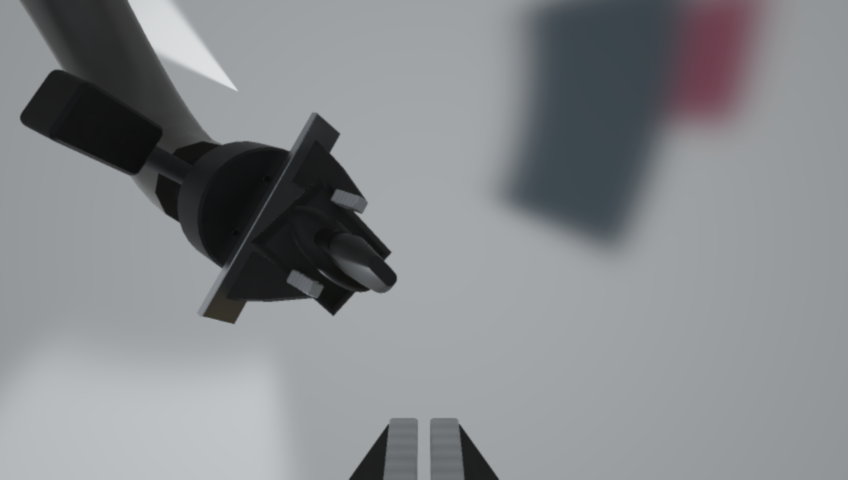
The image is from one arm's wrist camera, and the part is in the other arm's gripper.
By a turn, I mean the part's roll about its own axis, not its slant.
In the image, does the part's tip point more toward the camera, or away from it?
Toward

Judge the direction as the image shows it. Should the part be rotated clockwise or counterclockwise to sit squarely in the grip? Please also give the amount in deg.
Counterclockwise, 17°
